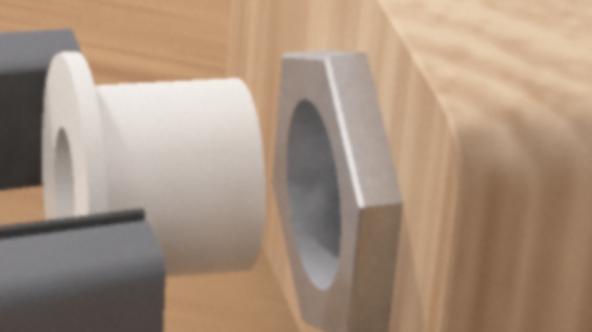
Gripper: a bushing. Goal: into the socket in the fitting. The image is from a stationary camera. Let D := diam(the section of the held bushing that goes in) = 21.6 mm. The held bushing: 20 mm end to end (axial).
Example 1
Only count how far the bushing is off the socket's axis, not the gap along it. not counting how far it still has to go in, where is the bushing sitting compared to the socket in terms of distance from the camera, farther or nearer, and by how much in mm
nearer, 2.5 mm
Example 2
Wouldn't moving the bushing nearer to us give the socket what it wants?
No
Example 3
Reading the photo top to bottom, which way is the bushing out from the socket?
Toward the top
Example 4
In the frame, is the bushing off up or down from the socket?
up
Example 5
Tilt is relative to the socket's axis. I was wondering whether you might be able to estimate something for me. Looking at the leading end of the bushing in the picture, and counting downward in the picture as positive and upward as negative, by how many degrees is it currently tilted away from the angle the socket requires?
+2°
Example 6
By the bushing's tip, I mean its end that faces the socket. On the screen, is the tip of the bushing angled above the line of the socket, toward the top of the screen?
No
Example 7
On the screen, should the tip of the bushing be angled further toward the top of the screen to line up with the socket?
Yes
